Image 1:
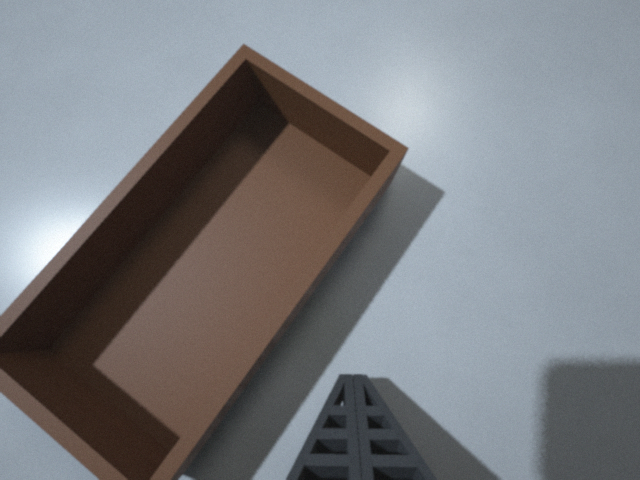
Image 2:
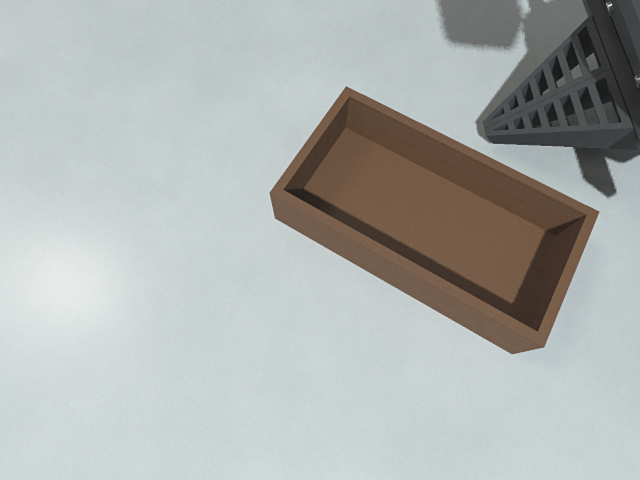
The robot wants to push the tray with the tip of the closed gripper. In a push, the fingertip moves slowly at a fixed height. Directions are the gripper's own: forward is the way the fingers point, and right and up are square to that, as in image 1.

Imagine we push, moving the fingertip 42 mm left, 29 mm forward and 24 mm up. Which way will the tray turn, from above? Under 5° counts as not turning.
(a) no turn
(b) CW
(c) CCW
a

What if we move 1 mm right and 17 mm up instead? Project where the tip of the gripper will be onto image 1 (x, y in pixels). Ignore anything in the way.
(358, 347)

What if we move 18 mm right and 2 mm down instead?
(410, 386)
